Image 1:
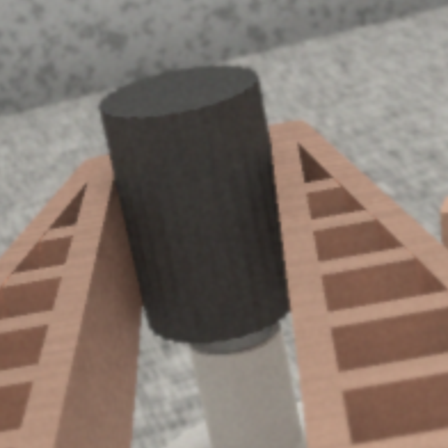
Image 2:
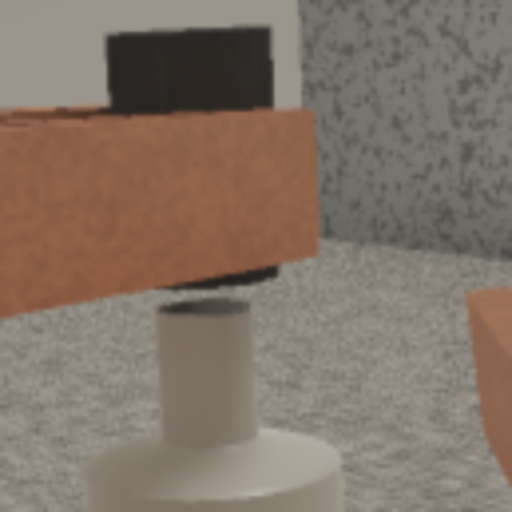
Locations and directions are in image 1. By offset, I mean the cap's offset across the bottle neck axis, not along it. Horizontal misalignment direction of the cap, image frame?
left

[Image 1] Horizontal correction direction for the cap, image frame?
right

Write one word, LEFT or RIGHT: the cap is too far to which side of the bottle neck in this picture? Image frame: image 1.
LEFT
